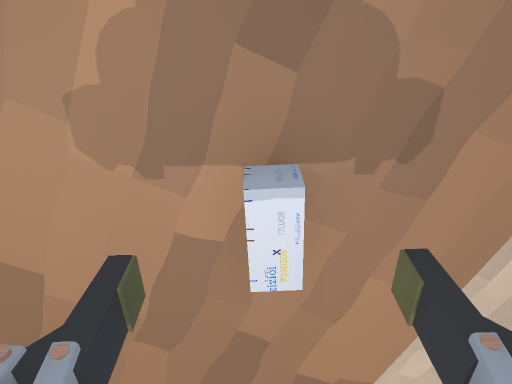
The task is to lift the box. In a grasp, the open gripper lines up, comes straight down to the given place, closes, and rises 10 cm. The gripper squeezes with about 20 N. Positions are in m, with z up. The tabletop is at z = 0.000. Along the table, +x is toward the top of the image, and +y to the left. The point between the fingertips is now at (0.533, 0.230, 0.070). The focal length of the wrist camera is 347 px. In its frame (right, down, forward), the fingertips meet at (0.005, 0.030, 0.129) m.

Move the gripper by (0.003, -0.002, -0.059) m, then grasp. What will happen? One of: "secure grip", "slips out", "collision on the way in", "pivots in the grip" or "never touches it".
secure grip

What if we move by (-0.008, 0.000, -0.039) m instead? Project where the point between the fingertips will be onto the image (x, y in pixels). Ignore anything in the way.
(264, 229)

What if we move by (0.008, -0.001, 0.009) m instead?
(272, 271)

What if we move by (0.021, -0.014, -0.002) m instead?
(309, 221)

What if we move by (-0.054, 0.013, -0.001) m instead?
(236, 362)
